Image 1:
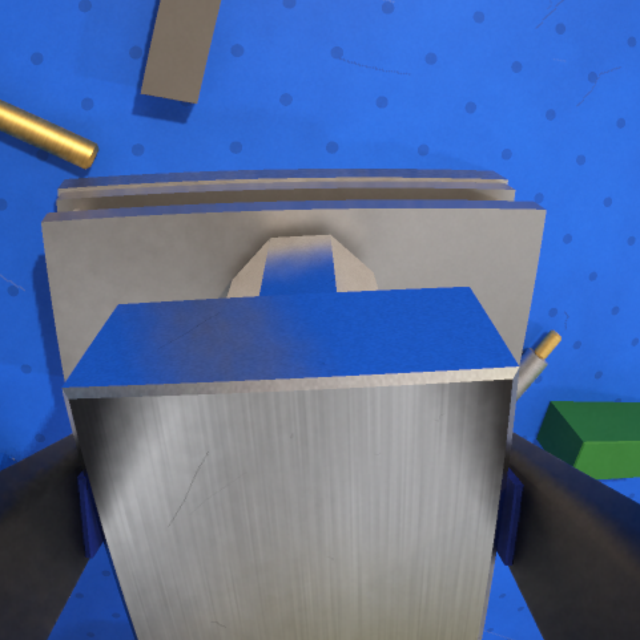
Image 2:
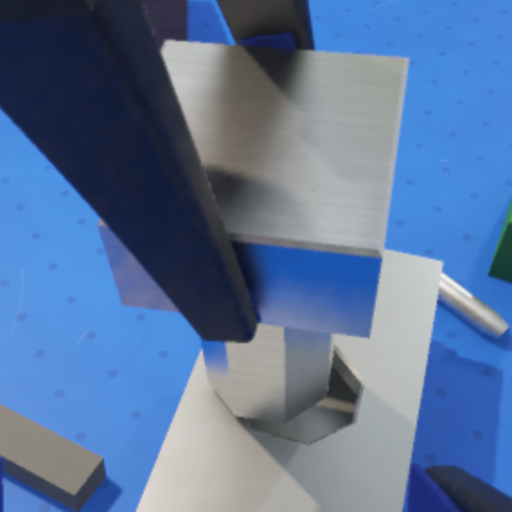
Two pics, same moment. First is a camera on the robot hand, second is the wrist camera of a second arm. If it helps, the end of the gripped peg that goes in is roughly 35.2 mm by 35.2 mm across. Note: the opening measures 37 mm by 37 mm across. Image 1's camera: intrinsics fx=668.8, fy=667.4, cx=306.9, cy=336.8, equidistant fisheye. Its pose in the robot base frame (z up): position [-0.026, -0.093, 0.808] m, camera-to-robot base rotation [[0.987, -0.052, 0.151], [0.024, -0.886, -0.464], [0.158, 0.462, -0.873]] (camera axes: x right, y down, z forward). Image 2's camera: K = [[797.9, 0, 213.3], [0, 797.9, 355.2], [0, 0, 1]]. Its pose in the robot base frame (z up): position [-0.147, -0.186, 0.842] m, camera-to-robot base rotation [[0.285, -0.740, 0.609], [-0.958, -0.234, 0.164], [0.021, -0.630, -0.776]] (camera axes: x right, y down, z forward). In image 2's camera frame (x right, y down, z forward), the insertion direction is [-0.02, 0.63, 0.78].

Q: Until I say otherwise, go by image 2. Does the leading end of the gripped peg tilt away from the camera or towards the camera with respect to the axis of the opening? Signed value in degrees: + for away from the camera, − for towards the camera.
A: 9

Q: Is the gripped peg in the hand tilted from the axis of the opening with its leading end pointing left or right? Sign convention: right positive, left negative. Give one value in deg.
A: 4

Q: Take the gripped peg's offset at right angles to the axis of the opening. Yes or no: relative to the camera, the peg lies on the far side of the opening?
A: Yes

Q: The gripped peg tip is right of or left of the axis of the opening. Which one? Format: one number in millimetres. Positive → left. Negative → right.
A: 8.4

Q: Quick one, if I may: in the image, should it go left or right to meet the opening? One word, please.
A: right
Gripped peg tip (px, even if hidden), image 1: (304, 301)
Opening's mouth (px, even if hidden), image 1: (300, 323)
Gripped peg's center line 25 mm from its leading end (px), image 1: (303, 342)
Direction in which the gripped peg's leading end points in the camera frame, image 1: [0.00, -0.41, 0.91]
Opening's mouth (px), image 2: (296, 385)
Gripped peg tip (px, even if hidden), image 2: (270, 369)
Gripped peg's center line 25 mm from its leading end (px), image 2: (268, 323)
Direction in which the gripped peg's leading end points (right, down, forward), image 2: [0.08, 0.52, 0.85]
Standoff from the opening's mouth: 4.4 mm
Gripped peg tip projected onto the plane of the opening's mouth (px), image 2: (269, 378)
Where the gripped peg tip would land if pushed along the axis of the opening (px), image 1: (301, 294)

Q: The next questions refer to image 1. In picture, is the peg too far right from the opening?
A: Yes

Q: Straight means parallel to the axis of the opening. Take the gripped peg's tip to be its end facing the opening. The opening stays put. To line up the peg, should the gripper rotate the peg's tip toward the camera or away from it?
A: Rotate the tip 6° toward the camera.

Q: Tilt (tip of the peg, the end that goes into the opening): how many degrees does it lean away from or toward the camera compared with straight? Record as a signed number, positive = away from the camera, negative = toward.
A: 6°
